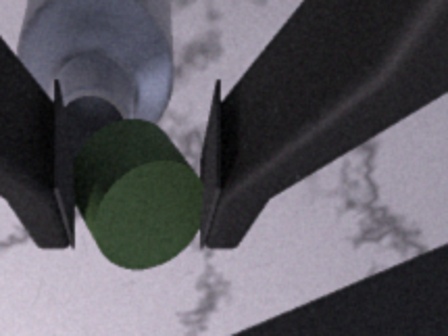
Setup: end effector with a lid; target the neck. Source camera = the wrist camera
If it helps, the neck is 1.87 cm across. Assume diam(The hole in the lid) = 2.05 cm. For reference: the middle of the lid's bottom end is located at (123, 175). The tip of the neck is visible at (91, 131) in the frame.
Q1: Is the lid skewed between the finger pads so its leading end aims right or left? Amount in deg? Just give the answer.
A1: 21° left

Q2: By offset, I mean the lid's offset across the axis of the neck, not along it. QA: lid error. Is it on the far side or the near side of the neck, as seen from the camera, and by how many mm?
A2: Near side, 1.0 mm

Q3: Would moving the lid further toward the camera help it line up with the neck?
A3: No

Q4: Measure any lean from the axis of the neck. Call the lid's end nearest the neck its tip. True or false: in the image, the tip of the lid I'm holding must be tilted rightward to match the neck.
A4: True
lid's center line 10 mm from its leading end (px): (140, 201)
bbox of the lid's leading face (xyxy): [69, 118, 175, 225]
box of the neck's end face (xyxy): [48, 87, 133, 170]
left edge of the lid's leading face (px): (69, 181)
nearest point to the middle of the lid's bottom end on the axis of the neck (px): (87, 176)
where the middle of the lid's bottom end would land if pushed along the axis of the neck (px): (124, 129)
